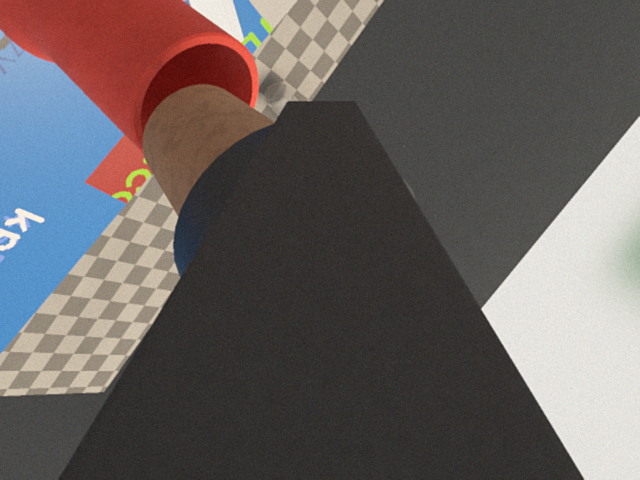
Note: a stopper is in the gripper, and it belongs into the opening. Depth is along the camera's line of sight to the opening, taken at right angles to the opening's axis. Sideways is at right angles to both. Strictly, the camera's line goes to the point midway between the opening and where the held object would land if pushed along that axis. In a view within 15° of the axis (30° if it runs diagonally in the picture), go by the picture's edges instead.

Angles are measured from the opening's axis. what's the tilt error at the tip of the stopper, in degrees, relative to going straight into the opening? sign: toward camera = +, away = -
-8°

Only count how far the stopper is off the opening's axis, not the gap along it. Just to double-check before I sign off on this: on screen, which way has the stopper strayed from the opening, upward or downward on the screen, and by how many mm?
Downward, 4.6 mm

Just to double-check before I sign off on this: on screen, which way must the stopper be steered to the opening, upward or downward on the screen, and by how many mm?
Upward, 4.6 mm
